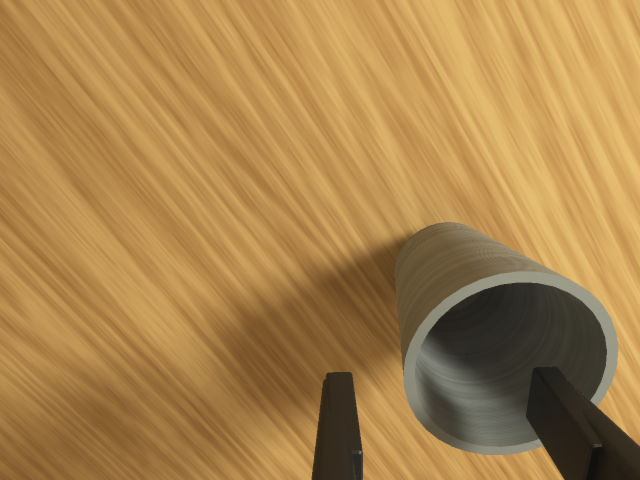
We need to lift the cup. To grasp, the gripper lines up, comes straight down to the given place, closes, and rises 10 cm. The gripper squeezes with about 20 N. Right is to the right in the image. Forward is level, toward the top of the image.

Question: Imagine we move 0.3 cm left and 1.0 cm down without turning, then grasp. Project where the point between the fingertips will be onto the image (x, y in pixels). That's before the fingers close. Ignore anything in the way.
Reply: [424, 375]

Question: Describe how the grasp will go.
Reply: It's held firmly, and lifts cleanly.

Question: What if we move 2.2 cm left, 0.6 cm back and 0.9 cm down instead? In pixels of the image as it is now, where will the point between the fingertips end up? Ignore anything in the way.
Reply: [363, 393]

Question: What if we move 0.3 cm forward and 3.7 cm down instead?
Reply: [416, 326]

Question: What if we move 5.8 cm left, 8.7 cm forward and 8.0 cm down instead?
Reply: [263, 87]
